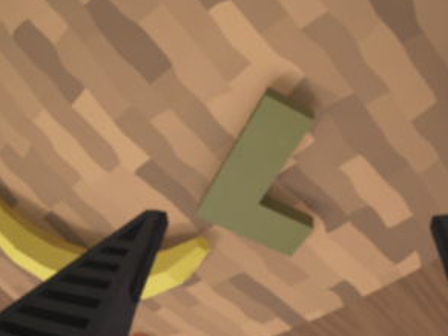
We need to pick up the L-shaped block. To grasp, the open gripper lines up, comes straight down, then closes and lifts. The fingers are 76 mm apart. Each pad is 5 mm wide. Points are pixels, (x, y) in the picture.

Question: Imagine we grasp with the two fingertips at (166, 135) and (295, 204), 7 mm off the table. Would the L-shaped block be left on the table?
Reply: No
